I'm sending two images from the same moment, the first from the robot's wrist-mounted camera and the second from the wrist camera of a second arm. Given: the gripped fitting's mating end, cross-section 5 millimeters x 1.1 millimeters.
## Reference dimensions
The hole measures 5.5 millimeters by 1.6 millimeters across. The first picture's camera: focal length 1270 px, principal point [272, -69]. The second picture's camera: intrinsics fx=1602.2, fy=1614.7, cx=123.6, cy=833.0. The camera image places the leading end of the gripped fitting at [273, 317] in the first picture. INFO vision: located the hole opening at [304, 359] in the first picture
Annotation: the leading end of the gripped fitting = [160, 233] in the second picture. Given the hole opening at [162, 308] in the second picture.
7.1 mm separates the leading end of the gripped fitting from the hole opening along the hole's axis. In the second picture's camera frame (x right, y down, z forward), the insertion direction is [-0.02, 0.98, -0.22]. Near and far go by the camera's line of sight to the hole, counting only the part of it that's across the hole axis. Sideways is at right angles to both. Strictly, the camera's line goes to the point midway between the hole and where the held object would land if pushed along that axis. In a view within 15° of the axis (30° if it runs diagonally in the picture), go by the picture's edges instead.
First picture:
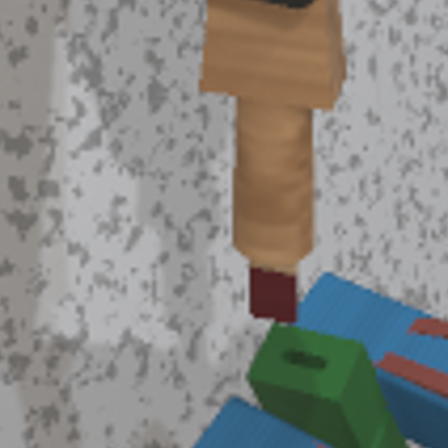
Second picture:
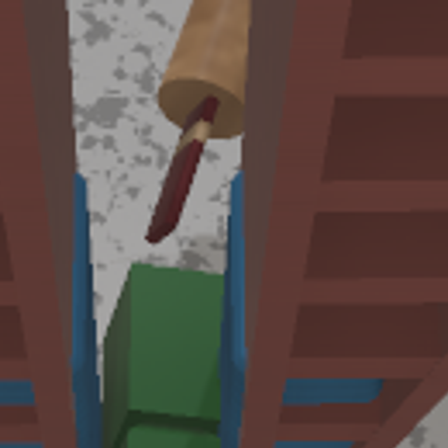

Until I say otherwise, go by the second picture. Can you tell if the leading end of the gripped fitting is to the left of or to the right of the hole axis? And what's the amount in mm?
0 mm

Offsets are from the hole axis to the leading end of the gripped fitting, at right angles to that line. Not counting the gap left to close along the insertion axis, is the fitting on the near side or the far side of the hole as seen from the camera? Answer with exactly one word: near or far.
far

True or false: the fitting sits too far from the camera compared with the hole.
True

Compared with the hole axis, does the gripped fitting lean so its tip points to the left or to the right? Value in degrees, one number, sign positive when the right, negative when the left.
-18

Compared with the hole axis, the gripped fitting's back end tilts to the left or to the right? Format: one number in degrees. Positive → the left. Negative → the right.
-18

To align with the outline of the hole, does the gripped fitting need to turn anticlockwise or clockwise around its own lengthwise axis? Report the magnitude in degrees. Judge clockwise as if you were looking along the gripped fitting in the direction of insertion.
11° clockwise

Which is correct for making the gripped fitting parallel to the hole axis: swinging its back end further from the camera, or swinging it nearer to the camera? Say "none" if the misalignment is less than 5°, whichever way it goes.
Further

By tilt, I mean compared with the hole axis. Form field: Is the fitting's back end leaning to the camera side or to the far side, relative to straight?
The back end leans 8° to the camera side.
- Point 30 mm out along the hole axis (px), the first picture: [213, 173]
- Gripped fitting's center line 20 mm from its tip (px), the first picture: [273, 161]
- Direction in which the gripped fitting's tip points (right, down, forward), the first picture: [0.00, 0.89, 0.46]
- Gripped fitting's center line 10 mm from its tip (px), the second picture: [201, 114]
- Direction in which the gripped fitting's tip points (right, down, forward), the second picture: [-0.32, 0.94, -0.08]
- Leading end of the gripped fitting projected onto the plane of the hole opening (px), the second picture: [159, 317]
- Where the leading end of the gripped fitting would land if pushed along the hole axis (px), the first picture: [293, 356]

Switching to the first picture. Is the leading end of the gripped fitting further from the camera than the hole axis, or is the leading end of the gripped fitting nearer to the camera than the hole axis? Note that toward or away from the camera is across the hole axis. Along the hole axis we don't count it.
Further

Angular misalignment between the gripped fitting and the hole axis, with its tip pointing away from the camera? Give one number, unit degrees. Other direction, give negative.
-3

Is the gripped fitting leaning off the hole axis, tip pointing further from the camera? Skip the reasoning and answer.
No
